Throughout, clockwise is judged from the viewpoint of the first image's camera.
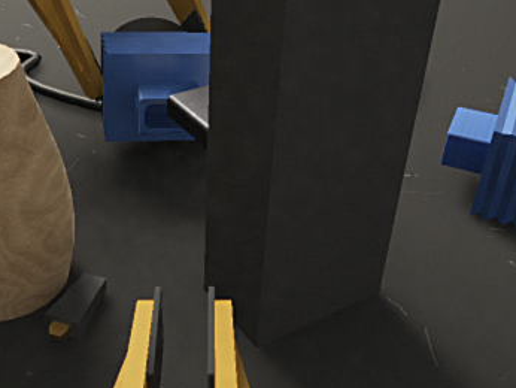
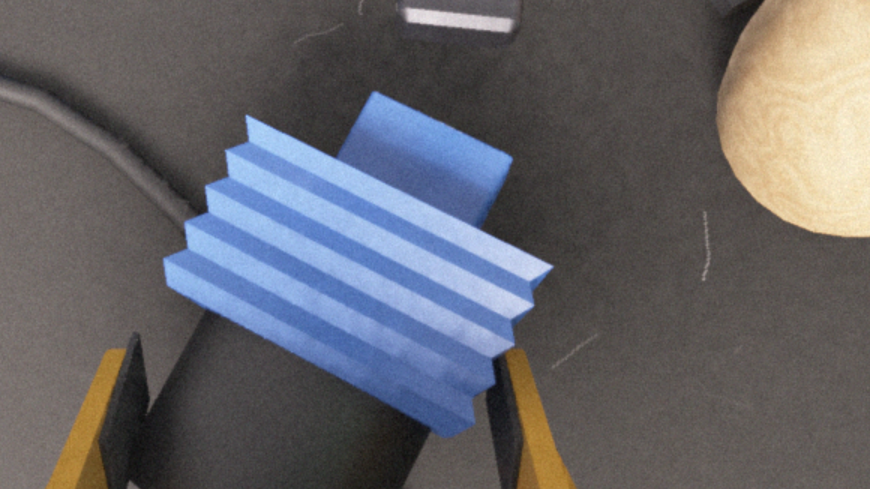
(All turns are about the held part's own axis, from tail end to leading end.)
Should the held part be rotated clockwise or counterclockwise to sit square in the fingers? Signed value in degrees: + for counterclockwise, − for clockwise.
4
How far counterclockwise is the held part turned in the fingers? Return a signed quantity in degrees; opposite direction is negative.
-4
